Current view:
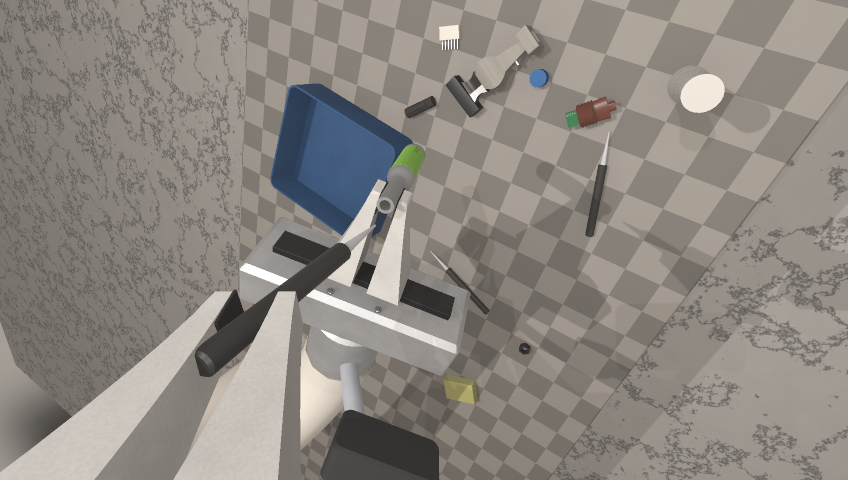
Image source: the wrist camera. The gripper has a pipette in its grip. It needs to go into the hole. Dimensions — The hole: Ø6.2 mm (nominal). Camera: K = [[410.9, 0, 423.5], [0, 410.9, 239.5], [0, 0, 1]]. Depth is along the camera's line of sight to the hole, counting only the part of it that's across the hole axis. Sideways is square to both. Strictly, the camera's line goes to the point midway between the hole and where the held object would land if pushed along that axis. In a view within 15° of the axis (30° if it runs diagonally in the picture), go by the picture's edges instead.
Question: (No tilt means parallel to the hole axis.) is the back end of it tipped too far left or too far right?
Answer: left
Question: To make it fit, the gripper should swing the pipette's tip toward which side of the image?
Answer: Left
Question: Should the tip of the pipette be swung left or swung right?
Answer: It should be swung left.
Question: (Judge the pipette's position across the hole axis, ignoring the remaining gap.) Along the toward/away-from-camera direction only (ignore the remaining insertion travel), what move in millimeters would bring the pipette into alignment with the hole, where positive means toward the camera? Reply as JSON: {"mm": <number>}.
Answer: {"mm": 1.0}
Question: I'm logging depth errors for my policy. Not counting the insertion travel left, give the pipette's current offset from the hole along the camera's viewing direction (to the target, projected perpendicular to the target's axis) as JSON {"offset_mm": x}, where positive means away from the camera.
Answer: {"offset_mm": 1.0}
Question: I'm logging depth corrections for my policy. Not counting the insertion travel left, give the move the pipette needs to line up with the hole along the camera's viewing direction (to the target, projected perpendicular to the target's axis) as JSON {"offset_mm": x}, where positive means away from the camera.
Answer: {"offset_mm": -1.0}
